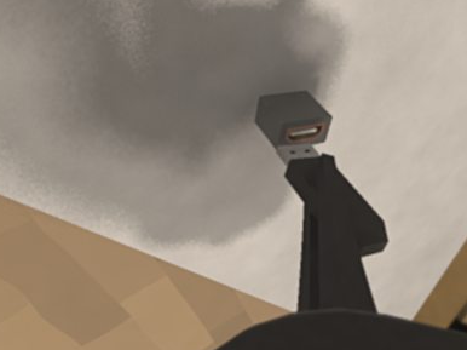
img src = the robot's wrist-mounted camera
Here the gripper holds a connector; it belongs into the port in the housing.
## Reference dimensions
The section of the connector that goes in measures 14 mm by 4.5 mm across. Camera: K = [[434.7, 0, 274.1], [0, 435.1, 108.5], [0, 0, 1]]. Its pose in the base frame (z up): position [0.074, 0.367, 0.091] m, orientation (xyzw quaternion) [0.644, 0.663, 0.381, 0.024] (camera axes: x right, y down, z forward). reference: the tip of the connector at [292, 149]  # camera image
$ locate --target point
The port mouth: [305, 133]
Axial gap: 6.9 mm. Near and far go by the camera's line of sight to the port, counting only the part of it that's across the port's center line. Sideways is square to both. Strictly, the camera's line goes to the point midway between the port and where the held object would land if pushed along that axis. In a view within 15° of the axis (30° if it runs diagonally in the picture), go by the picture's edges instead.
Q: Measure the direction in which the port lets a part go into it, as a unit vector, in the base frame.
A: [0.00, 0.00, -1.00]

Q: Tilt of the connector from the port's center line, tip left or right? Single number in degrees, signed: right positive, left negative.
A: 0

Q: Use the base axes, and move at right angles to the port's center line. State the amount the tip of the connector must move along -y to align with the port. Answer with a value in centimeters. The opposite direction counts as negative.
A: -0.95

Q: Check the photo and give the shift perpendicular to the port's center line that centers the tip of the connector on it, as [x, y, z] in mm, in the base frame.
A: [-0.4, 9.5, 0.0]

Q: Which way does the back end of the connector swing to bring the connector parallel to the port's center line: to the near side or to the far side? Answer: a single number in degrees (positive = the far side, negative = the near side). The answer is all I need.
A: 0

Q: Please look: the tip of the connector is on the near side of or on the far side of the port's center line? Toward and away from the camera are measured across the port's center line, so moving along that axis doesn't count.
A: Near side

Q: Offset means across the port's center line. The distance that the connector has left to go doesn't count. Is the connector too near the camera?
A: Yes

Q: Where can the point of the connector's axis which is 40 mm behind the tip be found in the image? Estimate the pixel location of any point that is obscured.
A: [359, 232]

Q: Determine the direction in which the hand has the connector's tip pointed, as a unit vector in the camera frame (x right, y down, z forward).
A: [-0.46, -0.54, 0.71]

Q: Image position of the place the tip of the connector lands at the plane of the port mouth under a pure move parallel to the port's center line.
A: [283, 138]
